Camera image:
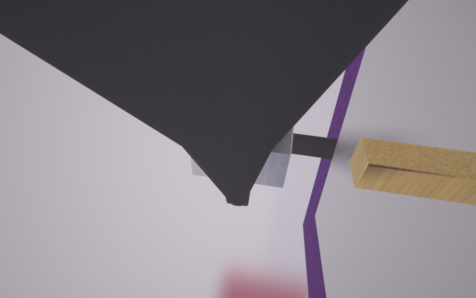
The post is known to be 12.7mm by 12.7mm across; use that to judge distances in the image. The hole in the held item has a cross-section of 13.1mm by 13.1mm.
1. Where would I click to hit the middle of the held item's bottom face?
(287, 146)

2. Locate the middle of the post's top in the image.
(358, 162)

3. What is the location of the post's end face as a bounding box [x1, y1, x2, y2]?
[349, 136, 368, 188]

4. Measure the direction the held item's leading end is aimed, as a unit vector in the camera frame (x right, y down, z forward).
[0.99, 0.14, -0.07]

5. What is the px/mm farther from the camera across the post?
1.1

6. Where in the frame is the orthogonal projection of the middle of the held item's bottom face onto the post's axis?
(287, 152)

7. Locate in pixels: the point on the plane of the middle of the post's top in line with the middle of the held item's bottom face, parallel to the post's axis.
(358, 155)

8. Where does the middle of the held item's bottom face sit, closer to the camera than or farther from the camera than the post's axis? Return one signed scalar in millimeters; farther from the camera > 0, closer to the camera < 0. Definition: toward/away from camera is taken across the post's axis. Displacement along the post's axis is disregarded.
0.5

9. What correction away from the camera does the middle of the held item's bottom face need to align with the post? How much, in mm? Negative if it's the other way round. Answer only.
-0.5

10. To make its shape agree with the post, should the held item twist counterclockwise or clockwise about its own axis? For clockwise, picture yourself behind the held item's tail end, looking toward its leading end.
Clockwise

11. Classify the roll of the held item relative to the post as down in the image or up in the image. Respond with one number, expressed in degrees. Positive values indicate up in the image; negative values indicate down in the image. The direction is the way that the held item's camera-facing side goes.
4.7
